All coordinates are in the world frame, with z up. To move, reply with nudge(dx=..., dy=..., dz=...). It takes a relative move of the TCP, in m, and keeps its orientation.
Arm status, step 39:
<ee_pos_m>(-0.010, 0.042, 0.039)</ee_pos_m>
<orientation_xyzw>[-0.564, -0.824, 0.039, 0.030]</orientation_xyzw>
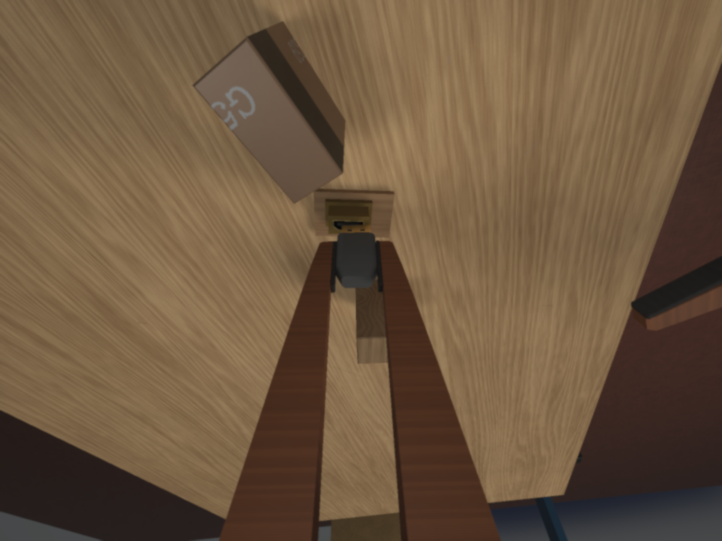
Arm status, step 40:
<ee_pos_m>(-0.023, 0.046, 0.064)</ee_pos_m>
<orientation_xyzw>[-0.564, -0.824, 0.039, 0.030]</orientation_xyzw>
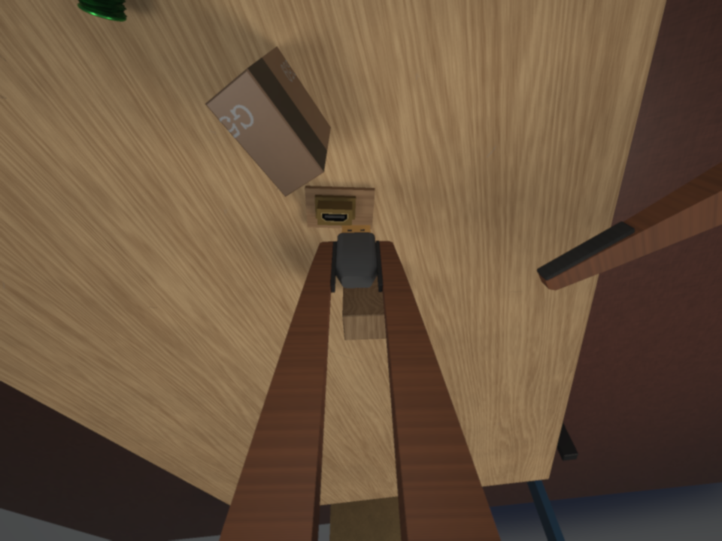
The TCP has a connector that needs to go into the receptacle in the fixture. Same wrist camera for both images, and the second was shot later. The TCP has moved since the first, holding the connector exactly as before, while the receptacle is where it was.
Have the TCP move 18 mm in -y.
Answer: nudge(dx=0.000, dy=-0.018, dz=0.000)
